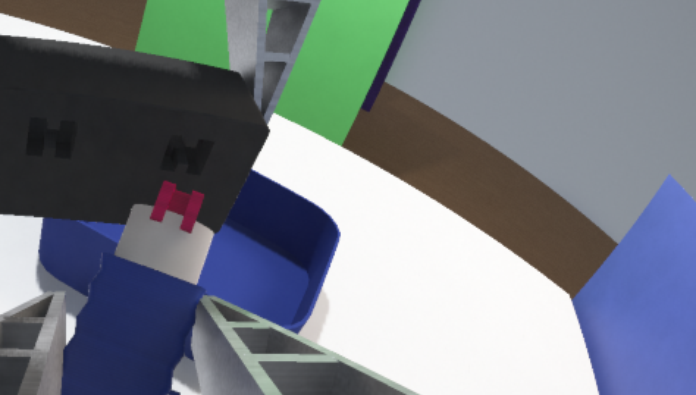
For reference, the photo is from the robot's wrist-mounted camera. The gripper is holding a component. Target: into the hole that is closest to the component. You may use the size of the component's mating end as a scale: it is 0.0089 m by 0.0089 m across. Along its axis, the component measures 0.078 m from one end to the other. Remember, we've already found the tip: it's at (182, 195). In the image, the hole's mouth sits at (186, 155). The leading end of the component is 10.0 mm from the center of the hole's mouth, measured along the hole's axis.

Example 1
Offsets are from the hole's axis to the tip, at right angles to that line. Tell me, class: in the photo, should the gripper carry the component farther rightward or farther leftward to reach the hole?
It should carry it farther rightward.
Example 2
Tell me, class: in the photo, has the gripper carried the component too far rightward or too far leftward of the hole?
It has carried it too far leftward.
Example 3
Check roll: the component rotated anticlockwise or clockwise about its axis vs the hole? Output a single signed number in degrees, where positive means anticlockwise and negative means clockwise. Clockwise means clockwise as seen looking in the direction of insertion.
+10
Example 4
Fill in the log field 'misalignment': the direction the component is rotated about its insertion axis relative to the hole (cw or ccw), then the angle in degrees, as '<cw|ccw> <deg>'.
ccw 10
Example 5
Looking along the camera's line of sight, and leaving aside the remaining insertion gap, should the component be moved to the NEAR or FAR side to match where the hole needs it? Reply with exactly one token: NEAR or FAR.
NEAR
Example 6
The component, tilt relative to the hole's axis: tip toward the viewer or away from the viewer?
toward
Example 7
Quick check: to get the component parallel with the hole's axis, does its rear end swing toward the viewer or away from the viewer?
toward
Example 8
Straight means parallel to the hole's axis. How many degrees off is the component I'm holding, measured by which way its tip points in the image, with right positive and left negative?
31°
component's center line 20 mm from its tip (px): (151, 279)
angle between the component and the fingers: 58°
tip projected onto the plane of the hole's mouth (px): (174, 166)
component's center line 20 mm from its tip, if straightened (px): (199, 267)
